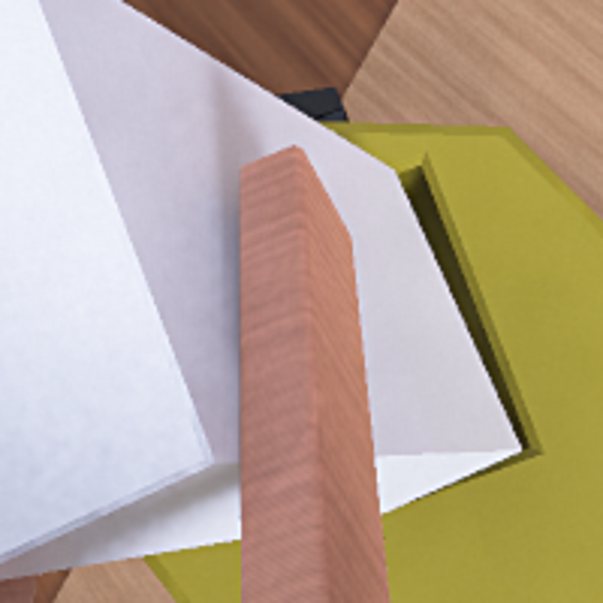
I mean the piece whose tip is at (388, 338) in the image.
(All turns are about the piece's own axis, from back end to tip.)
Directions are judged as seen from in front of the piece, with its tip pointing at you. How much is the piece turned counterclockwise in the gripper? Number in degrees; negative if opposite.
-3.6
